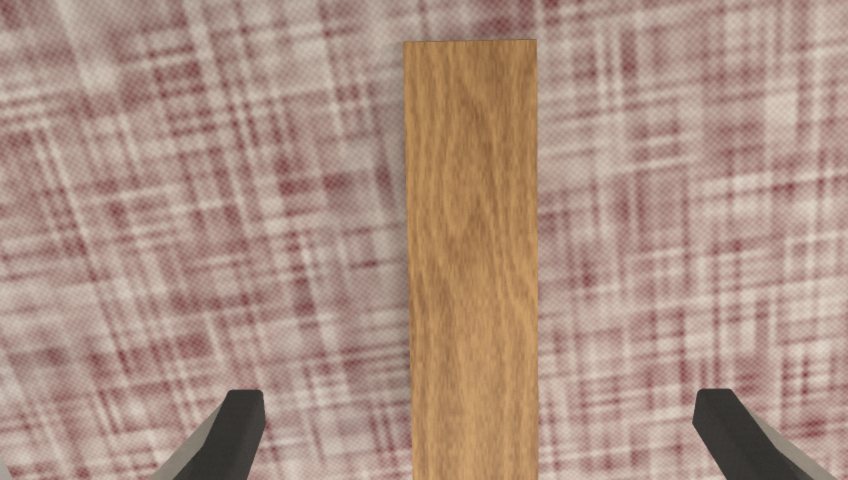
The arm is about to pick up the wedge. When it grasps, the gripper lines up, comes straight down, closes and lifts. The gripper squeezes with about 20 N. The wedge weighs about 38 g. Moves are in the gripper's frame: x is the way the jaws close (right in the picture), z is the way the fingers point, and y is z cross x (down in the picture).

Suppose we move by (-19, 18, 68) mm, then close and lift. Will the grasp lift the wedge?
No.
